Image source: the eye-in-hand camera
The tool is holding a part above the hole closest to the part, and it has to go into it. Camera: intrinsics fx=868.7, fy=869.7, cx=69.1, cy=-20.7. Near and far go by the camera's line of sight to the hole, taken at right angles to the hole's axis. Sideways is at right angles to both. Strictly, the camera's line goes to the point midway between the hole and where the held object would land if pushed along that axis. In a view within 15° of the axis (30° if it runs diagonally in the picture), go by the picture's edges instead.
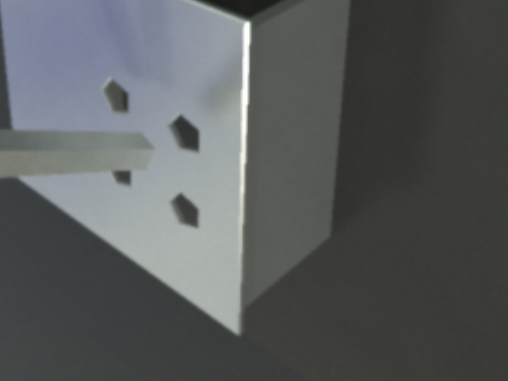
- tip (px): [139, 151]
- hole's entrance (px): [184, 134]
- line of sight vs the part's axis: 28°
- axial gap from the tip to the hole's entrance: 10.7 mm
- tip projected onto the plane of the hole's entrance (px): [176, 129]
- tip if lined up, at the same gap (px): [147, 157]

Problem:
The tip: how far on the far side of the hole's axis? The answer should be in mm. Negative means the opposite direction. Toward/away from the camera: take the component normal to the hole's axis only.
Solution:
1.3

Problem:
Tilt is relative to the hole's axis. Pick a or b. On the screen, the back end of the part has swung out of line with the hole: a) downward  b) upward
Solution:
b

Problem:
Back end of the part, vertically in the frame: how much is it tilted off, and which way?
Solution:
13°, up

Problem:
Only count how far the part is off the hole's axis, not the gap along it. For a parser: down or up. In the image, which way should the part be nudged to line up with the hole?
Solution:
down

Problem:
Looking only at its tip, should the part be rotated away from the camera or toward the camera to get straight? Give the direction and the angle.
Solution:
Toward the camera, 31°

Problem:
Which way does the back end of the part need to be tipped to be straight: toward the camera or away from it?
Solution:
The back end needs to be tipped away from the camera.

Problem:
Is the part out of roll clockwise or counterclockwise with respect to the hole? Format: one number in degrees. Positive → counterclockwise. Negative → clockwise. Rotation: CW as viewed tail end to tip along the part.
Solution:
-7

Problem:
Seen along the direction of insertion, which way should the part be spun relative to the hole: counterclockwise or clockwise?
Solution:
It should be spun counterclockwise.
